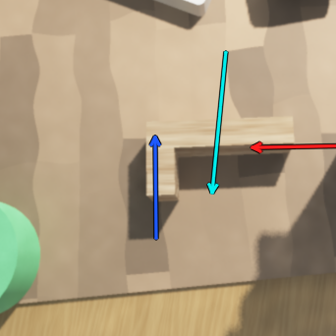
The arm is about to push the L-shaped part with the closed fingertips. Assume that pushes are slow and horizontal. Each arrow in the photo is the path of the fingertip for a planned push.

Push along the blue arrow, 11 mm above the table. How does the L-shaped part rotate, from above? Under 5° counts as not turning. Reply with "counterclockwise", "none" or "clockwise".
clockwise
